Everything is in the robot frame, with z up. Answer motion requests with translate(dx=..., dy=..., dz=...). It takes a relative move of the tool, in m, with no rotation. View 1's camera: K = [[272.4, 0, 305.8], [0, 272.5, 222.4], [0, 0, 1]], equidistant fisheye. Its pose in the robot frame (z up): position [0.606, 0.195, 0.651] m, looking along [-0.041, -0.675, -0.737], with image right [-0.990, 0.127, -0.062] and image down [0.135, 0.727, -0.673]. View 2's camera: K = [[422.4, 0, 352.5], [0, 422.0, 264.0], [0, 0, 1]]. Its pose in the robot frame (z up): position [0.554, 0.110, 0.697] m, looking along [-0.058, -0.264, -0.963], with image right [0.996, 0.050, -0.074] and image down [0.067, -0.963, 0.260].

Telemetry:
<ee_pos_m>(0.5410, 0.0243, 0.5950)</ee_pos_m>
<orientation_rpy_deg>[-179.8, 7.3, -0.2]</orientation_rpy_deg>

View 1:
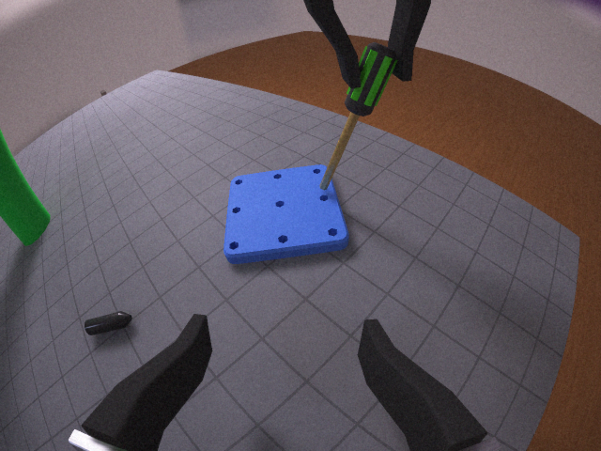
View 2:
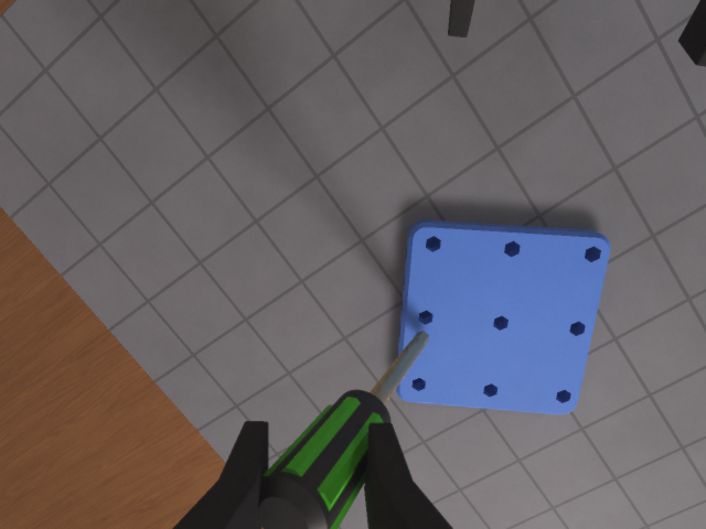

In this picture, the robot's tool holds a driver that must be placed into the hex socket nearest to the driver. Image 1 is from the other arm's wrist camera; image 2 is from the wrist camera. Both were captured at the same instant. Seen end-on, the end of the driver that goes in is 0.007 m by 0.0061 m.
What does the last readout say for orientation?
[-179.8, 7.3, -0.2]
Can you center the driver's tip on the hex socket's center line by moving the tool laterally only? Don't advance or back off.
translate(dx=0.0007, dy=0.0090, dz=0.0000)
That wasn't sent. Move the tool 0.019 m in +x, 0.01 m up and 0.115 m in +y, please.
translate(dx=0.0190, dy=0.1150, dz=0.0100)
